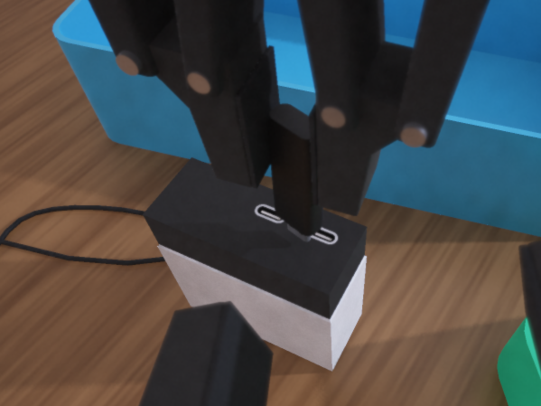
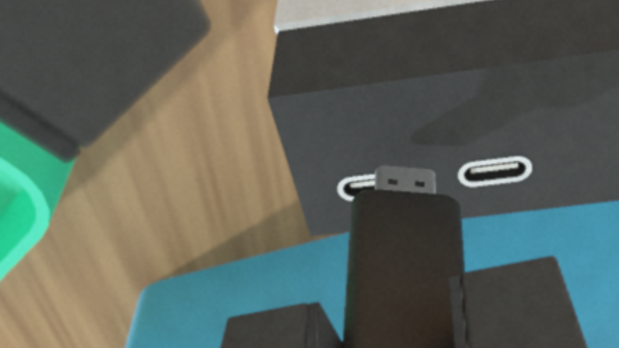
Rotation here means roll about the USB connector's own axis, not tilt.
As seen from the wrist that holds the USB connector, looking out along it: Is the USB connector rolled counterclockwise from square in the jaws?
No

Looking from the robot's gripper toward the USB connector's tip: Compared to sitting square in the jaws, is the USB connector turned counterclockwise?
No
